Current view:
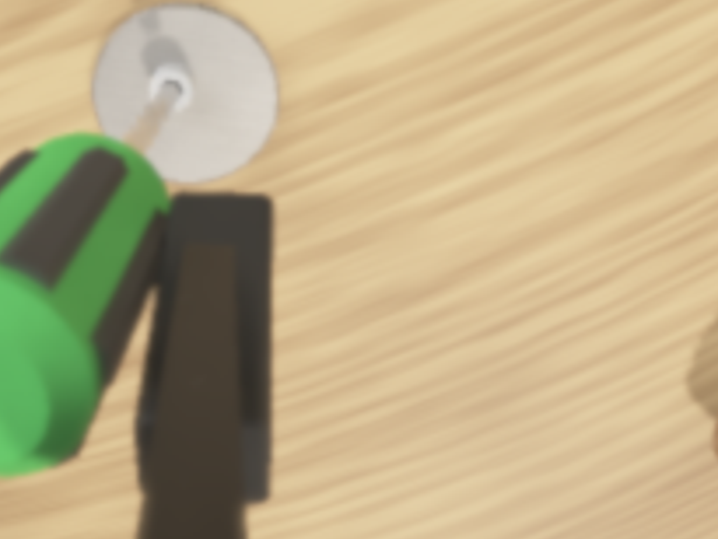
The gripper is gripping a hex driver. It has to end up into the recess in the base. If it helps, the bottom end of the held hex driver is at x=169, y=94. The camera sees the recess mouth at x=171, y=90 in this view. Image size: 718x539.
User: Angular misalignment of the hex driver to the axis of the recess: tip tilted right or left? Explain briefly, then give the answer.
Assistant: Tip at x=169, y=94
50 mm back along its center line: x=107, y=185
If it were straight, that would be at x=129, y=189
The difference has a component of 21.9 px left
At about 8.01 px/mm, that's 21.9 / 8.01 = 2.7 mm
Its tail end leans asin(2.7 / 50) = 3° that way, so its tip points right
Answer: right

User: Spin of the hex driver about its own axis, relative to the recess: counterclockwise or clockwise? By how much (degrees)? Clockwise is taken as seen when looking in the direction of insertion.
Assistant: Hard to tell from this view: probably between 18 degrees clockwise and 18 degrees counterclockwise. A closer look or another angle would help.

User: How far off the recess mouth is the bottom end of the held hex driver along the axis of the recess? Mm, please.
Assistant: Can't tell exactly when looking along the axis: roughly 0 to 15 mm. A look from the side would help.
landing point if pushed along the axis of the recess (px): x=172, y=86
